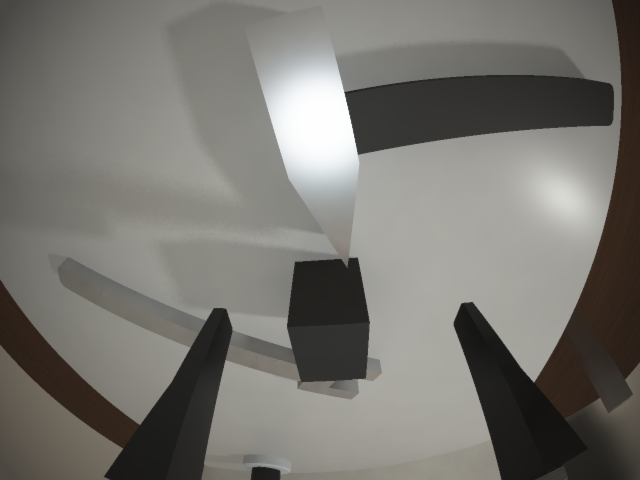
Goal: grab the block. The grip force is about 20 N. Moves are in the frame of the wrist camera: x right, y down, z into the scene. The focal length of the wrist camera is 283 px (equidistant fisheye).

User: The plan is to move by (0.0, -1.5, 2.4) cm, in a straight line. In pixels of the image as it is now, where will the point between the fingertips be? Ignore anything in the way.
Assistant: (342, 278)

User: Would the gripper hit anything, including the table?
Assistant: No
